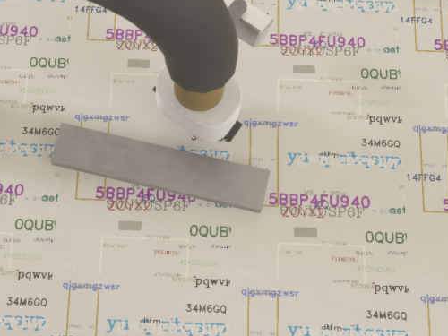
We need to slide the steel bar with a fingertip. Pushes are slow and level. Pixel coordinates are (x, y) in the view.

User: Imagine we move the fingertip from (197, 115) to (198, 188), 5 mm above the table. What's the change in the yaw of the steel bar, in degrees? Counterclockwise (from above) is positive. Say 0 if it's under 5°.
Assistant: -21
